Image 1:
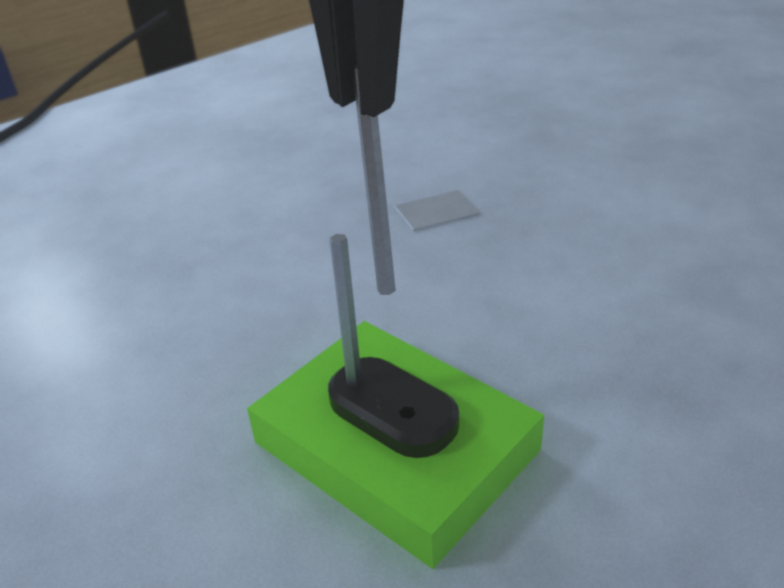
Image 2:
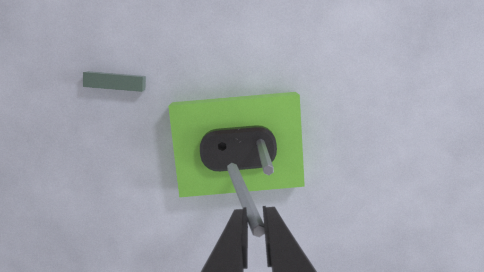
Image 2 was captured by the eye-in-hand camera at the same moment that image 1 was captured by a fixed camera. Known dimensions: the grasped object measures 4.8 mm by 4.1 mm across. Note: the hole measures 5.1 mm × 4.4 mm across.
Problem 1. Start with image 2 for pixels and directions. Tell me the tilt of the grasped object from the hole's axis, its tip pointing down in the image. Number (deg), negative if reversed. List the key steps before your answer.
Tip at (232, 167)
50 mm back along its center line: (255, 222)
If it were straight, that would be at (232, 210)
The difference has a component of 12.8 px down in the image
At about 2.87 px/mm, that's 12.8 / 2.87 = 4.5 mm
Its back end leans asin(4.5 / 50) = 5° that way, so its tip points up in the image
Answer: -5
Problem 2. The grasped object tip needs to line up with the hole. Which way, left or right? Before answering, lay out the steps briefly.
Tip at (232, 167), hole at (222, 146)
Gap along the axis ≈ 39.9 mm
Pushed straight in, it lands at (231, 146)
Its miss has a component of 9.8 px right
Scale that way ≈ 1.88 px/mm
Offset = 9.8 / 1.88 = 5.2 mm
Answer: Left
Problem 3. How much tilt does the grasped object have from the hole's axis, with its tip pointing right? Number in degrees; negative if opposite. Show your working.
Tip at (232, 167)
50 mm back along its center line: (255, 222)
If it were straight, that would be at (232, 210)
The difference has a component of 23.1 px right
At about 3.06 px/mm, that's 23.1 / 3.06 = 7.5 mm
Its back end leans asin(7.5 / 50) = 9° that way, so its tip points left
Answer: -9
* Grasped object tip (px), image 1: (386, 291)
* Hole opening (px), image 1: (407, 412)
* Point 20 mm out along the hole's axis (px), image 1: (404, 359)
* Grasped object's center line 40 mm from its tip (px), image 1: (369, 136)
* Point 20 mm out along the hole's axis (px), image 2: (221, 156)
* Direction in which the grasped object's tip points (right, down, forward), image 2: [-0.18, -0.29, 0.94]
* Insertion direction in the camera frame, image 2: [-0.02, -0.21, 0.98]
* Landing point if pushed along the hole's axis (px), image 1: (394, 403)
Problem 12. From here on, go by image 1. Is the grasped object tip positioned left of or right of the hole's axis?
Left
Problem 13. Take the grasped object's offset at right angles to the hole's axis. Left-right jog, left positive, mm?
-3.5 mm
